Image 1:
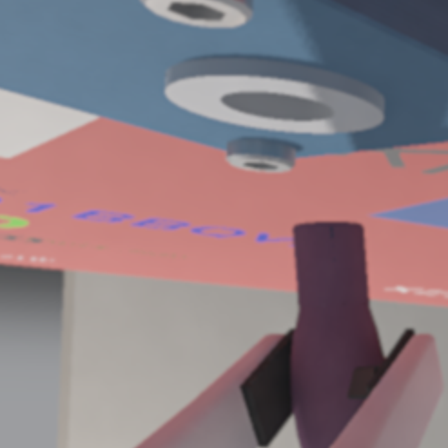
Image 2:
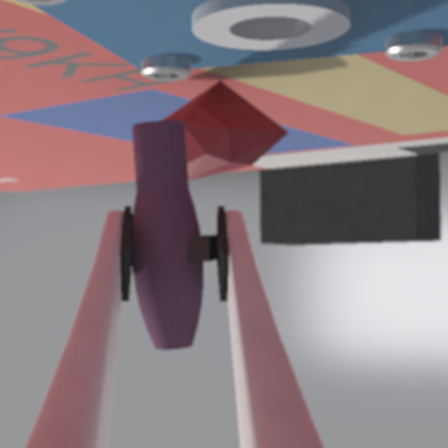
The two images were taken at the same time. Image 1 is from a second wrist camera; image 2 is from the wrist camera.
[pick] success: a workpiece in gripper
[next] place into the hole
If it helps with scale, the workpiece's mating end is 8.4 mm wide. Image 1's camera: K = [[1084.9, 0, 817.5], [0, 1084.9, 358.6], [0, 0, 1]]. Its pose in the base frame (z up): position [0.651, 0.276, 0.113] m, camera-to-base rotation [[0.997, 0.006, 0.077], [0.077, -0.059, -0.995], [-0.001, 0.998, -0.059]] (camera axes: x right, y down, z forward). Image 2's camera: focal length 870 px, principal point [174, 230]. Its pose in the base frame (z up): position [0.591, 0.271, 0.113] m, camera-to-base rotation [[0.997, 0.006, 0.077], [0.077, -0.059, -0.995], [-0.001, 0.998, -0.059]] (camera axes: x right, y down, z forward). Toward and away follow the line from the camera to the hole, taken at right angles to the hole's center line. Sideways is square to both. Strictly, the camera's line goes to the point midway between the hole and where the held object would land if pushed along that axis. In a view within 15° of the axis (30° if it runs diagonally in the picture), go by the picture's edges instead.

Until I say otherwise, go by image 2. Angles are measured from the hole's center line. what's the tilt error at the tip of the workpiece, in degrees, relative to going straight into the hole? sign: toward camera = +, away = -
+4.2°
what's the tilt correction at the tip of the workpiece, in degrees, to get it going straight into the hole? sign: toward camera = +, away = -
-4.2°
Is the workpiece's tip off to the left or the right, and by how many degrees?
The left, 3.9°
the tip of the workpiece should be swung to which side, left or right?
right
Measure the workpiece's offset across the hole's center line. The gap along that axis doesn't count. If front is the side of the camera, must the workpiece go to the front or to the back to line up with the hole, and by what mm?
To the front, 39.3 mm.
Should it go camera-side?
Yes.
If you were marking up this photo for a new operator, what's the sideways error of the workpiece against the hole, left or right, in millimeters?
Left, 14.8 mm
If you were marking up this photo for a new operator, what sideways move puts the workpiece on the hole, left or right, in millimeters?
Right, 14.8 mm
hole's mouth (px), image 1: [278, 107]
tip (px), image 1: [328, 225]
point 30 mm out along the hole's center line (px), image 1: [268, 440]
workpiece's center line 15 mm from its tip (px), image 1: [337, 343]
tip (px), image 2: [157, 123]
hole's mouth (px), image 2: [270, 29]
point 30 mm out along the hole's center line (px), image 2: [271, 295]
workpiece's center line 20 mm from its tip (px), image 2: [166, 249]
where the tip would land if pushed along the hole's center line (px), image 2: [158, 102]
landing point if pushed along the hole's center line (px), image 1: [329, 198]
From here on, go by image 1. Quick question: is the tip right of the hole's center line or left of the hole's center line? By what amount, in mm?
5.0 mm right
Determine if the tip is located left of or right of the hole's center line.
right
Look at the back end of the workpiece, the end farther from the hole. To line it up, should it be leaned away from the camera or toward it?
Toward it
